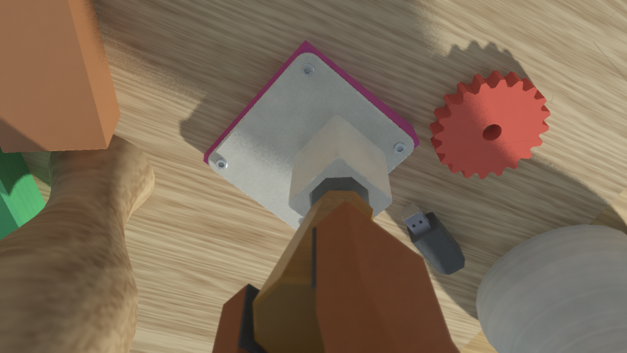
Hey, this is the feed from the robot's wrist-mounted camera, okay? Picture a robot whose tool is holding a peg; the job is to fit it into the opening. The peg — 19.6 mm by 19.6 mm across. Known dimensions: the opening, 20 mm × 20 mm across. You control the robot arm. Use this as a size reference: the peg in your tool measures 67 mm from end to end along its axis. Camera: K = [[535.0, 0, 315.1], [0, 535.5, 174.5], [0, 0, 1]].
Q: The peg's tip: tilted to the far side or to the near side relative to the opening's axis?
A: Far side

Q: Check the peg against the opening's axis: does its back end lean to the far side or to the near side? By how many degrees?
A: Near side, 18°

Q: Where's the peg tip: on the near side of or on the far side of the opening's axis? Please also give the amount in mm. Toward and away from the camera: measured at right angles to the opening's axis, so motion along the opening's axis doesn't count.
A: Near side, 1 mm

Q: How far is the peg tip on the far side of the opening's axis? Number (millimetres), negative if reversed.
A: -1

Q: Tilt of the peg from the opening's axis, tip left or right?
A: Right

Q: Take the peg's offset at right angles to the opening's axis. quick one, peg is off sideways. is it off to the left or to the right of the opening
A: to the right

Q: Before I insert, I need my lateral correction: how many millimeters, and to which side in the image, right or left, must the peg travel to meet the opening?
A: 1 mm, left
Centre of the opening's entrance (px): (339, 203)
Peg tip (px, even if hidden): (342, 220)
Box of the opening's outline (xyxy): [309, 177, 370, 227]
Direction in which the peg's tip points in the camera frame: [0.17, -0.23, 0.96]
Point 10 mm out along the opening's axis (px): (340, 220)
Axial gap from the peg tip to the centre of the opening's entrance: 10 mm
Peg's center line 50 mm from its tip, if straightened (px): (345, 344)
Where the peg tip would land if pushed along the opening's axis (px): (341, 201)
